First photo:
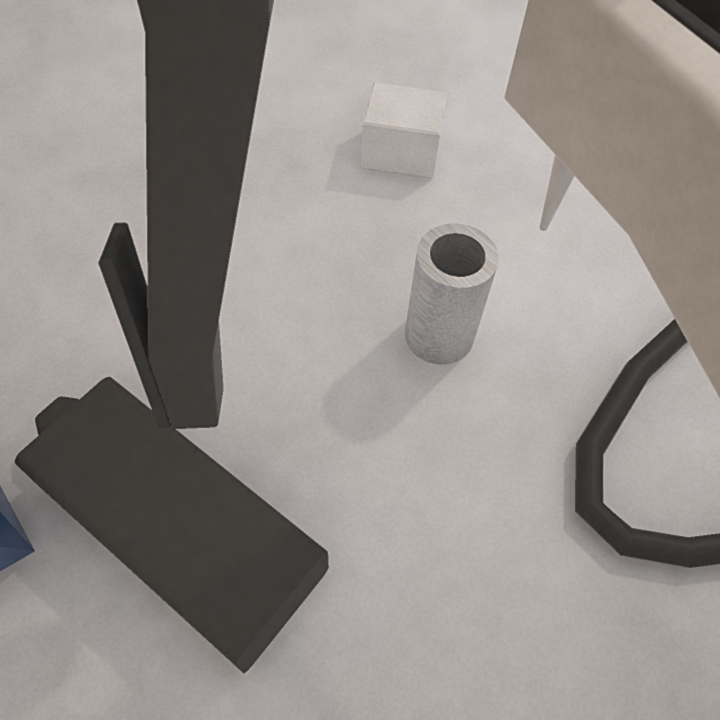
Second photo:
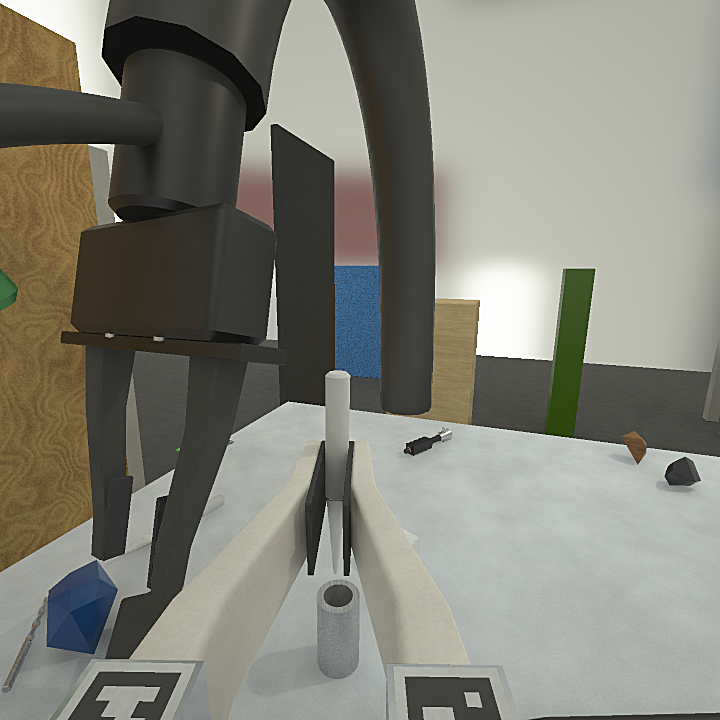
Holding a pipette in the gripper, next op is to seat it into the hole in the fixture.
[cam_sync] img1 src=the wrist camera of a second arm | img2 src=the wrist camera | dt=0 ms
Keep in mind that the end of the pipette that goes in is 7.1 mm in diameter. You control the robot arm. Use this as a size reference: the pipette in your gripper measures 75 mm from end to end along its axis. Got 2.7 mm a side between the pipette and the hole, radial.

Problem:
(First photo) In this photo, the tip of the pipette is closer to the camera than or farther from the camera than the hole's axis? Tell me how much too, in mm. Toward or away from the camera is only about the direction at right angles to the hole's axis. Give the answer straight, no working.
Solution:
closer, 11.8 mm
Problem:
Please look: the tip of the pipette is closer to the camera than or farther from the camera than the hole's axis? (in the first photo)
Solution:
closer
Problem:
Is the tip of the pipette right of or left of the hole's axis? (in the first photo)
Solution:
right
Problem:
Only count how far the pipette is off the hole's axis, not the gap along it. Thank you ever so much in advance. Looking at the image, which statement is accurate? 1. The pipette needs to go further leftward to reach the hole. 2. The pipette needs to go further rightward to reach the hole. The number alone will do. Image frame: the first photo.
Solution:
1
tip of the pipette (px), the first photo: (543, 228)
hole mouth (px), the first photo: (457, 254)
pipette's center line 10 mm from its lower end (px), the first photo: (558, 186)
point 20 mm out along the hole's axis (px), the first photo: (472, 190)
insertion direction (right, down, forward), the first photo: [-0.03, 0.51, 0.86]
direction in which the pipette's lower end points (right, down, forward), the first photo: [-0.03, 0.53, 0.85]
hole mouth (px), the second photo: (338, 595)
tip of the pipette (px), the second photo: (335, 572)
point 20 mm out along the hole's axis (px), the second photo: (338, 554)
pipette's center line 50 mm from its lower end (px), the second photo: (337, 443)
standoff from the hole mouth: 27.0 mm
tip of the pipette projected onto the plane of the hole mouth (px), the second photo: (335, 634)
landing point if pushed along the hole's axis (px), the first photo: (511, 313)
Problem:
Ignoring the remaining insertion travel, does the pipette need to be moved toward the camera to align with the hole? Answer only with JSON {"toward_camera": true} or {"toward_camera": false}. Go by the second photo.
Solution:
{"toward_camera": false}
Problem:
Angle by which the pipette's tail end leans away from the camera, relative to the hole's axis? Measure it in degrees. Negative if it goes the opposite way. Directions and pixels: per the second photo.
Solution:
1
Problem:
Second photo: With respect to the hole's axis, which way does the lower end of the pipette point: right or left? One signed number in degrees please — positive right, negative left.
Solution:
-1
